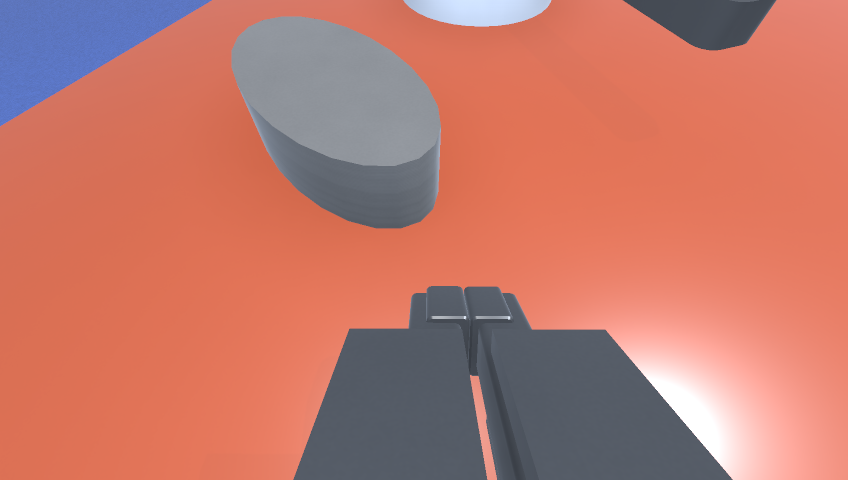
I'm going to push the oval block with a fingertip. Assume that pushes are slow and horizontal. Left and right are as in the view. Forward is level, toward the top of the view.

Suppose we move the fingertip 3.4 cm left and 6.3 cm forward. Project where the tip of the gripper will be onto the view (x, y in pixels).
(361, 156)

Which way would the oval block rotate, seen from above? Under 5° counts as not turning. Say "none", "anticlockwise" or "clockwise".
none
